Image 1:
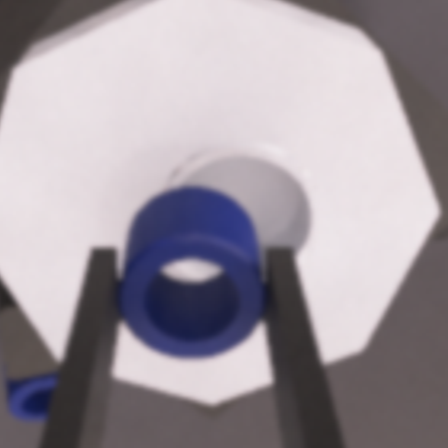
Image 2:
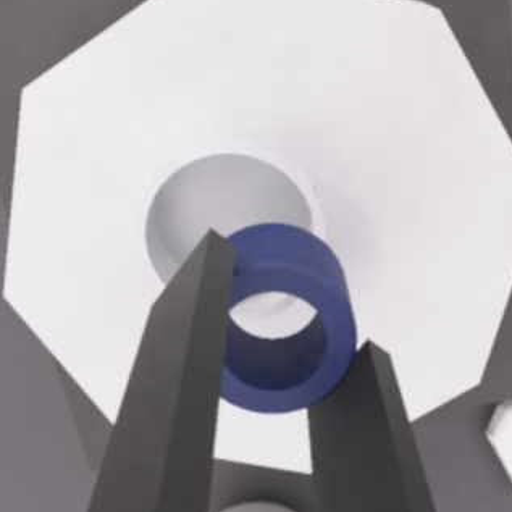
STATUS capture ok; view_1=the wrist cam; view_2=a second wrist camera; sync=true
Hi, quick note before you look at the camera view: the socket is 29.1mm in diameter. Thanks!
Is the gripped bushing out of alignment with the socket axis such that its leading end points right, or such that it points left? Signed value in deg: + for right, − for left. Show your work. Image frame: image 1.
Leading end at x=191, y=244
10 mm back along its center line: x=191, y=274
If it were straight, that would be at x=191, y=274
The difference has a component of 0.0 px right
At about 5.77 px/mm, that's 0.0 / 5.77 = 0.0 mm
Its rear end leans asin(0.0 / 10) = 0° that way
Final answer: 0
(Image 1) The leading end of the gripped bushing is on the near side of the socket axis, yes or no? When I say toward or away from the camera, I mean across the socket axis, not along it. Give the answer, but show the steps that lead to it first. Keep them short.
Image 1: leading end at x=191, y=244, socket at x=239, y=222
Image 2: leading end at x=272, y=294, socket at x=230, y=237
Let g be the gap along the axis, d the offset away from image 1's camera, and s the offset to the right in image 1
s ≈ -9.5 mm
In image 1 it looks 3.0 mm out along the axis: 0.48 g + 0.87 d + 0.06 s = 3.0
In image 2 it looks 8.3 mm out along the axis: 0.32 g - 0.86 d - 0.4 s = 8.3
Solving: g = 10.1 mm, d = -1.5 mm
Final answer: Yes
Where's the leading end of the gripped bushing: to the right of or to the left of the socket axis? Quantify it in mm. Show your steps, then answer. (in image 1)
Leading end at x=191, y=244, socket at x=239, y=222
Gap along the axis ≈ 10.2 mm
Pushed straight in, it lands at x=191, y=218
Its miss has a component of 47.4 px left
Scale that way ≈ 5.01 px/mm
Offset = 47.4 / 5.01 = 9.5 mm
Final answer: Left, 9.5 mm
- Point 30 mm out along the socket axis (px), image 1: x=251, y=311
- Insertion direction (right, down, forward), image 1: [0.00, -0.40, 0.92]
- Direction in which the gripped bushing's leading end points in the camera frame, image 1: [0.00, -0.40, 0.92]
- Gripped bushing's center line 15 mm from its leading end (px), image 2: x=273, y=333
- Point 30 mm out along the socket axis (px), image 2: x=221, y=306
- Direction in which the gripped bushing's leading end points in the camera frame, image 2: [-0.03, -0.41, 0.91]
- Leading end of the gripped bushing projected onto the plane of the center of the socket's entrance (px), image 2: x=272, y=272
